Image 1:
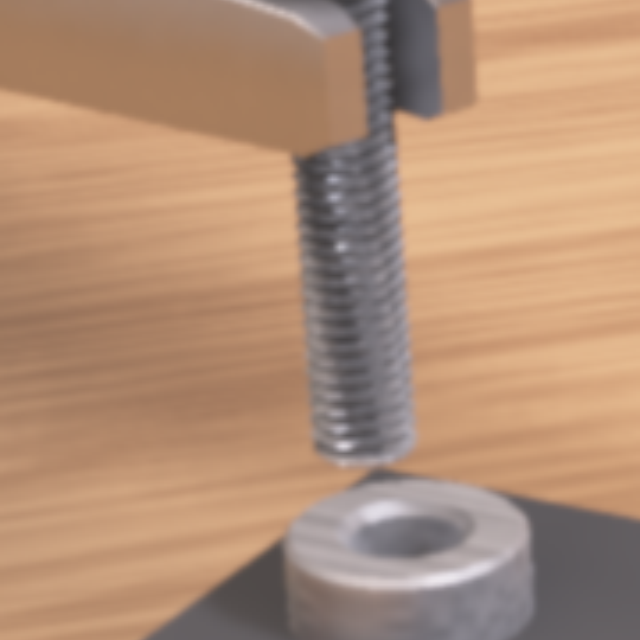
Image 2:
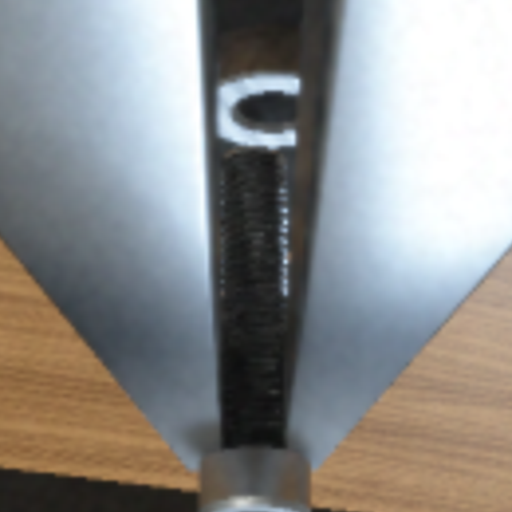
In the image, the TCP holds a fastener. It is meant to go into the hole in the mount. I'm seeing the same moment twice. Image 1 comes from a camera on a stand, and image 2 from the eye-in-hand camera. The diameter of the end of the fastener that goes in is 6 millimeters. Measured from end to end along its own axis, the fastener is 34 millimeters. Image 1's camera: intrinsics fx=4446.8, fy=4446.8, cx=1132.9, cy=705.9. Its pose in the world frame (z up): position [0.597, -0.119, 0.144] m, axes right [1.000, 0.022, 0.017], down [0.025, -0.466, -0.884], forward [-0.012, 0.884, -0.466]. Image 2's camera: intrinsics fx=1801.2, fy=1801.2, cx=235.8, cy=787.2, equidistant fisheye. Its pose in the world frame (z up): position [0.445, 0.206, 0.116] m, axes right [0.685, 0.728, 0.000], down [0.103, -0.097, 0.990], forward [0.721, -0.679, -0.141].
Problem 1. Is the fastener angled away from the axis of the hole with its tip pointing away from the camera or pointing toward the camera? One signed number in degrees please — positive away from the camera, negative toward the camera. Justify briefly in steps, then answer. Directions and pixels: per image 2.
If it were straight, the fastener would be seen about 62° from end-on
It's seen about 62° from end-on
Its back end leans 62 - 62 = 0°
Final answer: 0
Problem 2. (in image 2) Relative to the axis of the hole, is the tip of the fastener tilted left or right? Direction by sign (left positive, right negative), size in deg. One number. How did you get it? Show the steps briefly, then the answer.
Tip at (253, 160)
30 mm back along its center line: (254, 479)
If it were straight, that would be at (254, 479)
The difference has a component of 0.0 px right
At about 12.06 px/mm, that's 0.0 / 12.06 = 0.0 mm
Its back end leans asin(0.0 / 30) = 0° that way
Final answer: 0
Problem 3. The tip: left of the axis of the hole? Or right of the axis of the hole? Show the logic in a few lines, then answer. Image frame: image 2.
Tip at (253, 160), hole at (273, 112)
Gap along the axis ≈ 5.4 mm
Pushed straight in, it lands at (253, 108)
Its miss has a component of 20.2 px left
Scale that way ≈ 11.19 px/mm
Offset = 20.2 / 11.19 = 1.8 mm
Final answer: Left
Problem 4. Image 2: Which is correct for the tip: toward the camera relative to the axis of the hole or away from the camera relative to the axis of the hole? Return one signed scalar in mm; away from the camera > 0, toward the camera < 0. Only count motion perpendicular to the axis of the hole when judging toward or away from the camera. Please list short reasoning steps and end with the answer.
Image 2: tip at (253, 160), hole at (273, 112)
Image 1: tip at (365, 447), hole at (406, 528)
Let g be the gap along the axis, d the offset away from image 2's camera, and s the offset to the right in image 2
s ≈ -1.8 mm
In image 2 it looks 4.2 mm out along the axis: 0.87 g + 0.49 d = 4.2
In image 1 it looks 4.7 mm out along the axis: 0.9 g - 0.34 d + 0.26 s = 4.7
Solving: g = 5.4 mm, d = -1.0 mm
Final answer: -1.0
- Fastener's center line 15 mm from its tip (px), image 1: (347, 198)
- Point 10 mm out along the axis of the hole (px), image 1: (395, 367)
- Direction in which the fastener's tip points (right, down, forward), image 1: [-0.02, 0.88, 0.47]
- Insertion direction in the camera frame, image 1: [-0.02, 0.88, 0.47]
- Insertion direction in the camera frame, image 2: [0.00, -0.99, 0.14]
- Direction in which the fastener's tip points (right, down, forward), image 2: [0.00, -0.99, 0.14]
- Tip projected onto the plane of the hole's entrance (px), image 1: (371, 533)
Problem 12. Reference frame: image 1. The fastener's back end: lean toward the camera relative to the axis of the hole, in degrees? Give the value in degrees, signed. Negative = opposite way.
0
